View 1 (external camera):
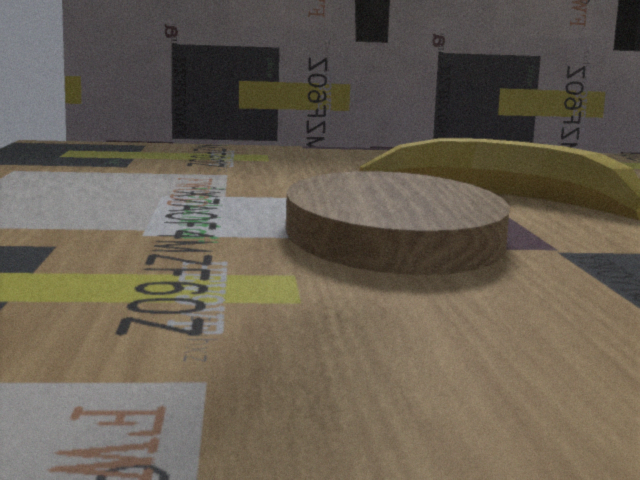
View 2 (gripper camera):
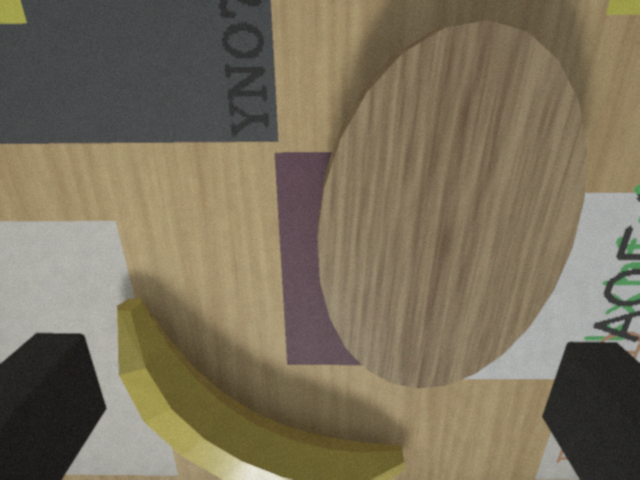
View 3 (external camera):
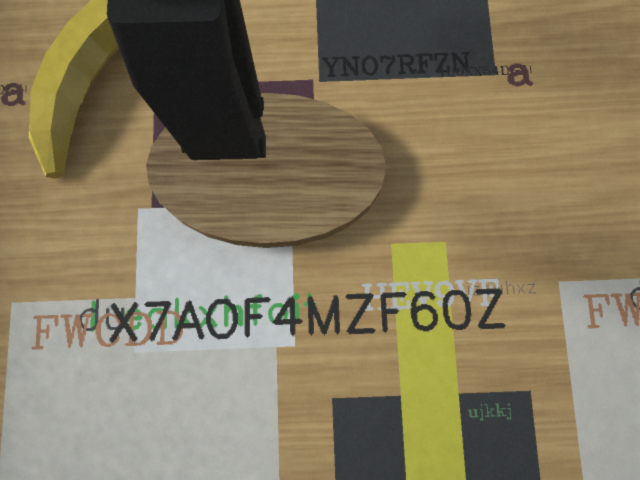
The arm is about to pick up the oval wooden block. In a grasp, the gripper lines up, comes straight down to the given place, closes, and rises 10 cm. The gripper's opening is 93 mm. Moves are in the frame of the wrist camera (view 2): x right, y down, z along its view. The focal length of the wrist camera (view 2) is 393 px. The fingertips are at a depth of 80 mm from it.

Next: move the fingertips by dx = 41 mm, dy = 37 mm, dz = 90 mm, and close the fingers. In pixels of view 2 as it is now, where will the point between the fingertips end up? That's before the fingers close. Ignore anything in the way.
(417, 390)

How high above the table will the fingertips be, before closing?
6 mm

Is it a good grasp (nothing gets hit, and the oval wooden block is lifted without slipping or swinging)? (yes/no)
no
